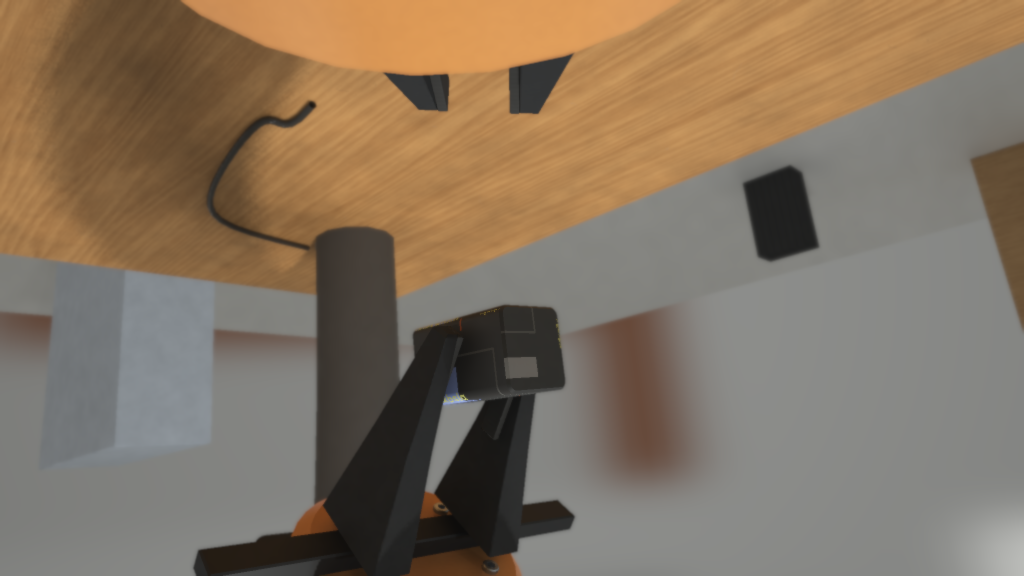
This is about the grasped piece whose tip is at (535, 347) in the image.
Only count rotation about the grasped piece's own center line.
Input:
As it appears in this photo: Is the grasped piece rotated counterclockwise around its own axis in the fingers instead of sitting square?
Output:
Yes
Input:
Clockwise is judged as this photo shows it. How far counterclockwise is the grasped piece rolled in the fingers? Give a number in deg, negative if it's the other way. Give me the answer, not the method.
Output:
4
